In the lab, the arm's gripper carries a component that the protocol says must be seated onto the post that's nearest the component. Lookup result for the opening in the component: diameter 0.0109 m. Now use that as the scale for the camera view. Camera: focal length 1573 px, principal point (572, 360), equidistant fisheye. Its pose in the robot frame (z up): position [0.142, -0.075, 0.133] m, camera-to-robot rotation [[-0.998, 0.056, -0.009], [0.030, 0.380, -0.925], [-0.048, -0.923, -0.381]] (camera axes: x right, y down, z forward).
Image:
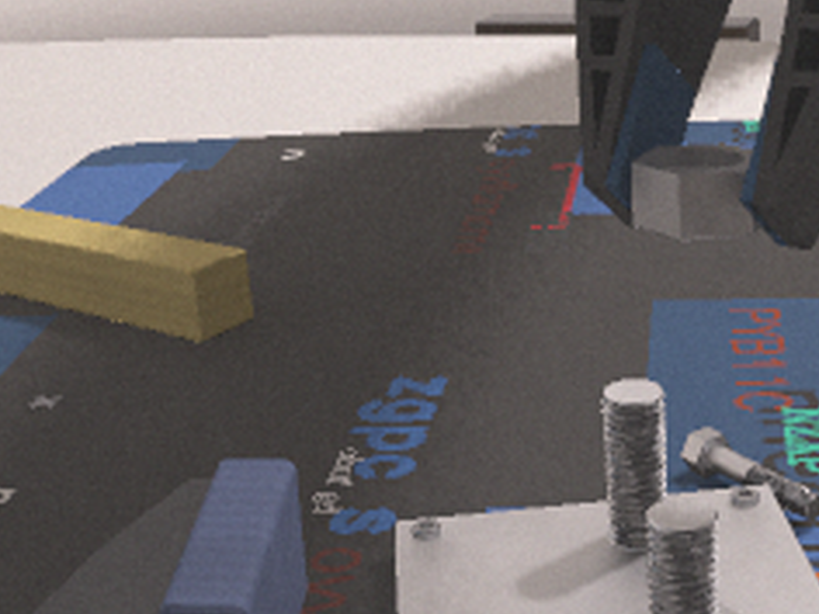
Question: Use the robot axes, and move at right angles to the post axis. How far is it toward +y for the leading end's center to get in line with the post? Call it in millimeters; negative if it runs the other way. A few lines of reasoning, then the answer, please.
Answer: Move to the right ≈ -3.6 mm, along [-1.00, 0.09, 0.00]
Move further from the camera ≈ -7.6 mm, along [-0.09, -1.00, 0.00]
y: -3.6 × 0.09 + -7.6 × -1.0 = 7.3 mm
So: 7.3
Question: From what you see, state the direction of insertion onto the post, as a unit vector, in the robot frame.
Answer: [0.00, 0.00, -1.00]
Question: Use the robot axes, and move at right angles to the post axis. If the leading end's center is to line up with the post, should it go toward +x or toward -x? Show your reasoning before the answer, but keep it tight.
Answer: Move to the right ≈ -3.6 mm, along [-1.00, 0.09, 0.00]
Move further from the camera ≈ -7.6 mm, along [-0.09, -1.00, 0.00]
x: -3.6 × -1.0 + -7.6 × -0.09 = 4.3 mm
So: +x
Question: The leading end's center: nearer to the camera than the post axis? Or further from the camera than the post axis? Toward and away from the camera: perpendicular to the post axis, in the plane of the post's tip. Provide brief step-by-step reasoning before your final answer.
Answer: Leading end at (703, 222), post at (682, 512)
Gap along the axis ≈ 38.2 mm
Pushed straight on, it lands at (708, 486)
Its miss has a component of 25.7 px further from the camera
Scale that way ≈ 3.4 px/mm
Offset = 25.7 / 3.4 = 7.6 mm
So: further
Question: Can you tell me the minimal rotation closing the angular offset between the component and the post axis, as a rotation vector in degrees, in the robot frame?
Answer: [-2, 1, 0]
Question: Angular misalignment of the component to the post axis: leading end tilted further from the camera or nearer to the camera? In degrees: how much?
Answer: 2° nearer
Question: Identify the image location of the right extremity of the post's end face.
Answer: (717, 511)
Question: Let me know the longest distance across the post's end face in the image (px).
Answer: 71
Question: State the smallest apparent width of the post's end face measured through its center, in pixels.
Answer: 33
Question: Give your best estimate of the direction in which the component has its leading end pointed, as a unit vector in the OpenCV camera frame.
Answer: [0.04, 0.93, 0.35]
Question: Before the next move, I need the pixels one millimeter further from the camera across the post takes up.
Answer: 3.5
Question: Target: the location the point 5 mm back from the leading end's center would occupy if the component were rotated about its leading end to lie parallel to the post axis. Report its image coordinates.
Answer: (702, 185)
